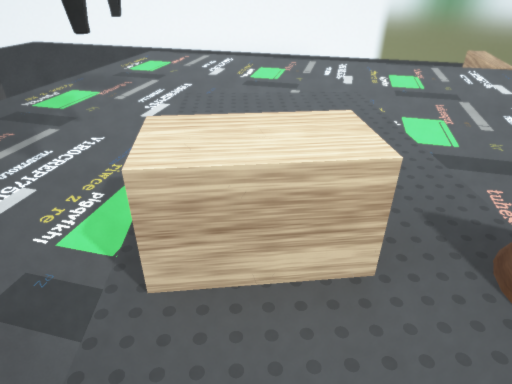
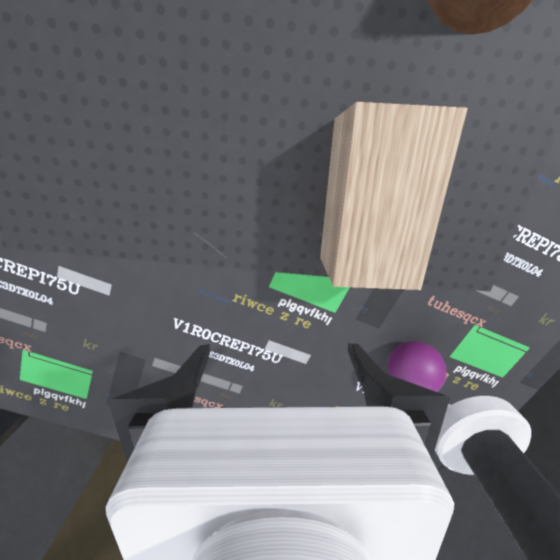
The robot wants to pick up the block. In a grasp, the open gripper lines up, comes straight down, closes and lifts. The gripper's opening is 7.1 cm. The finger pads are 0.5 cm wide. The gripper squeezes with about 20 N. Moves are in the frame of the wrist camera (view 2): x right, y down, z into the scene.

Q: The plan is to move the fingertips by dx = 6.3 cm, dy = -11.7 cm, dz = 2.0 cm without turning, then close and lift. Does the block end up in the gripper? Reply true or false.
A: true

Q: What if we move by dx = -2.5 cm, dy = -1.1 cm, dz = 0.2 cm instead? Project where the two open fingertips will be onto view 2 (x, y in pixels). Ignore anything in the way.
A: [163, 325] and [298, 323]

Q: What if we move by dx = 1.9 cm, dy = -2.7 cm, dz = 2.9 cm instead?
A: [251, 293] and [366, 292]
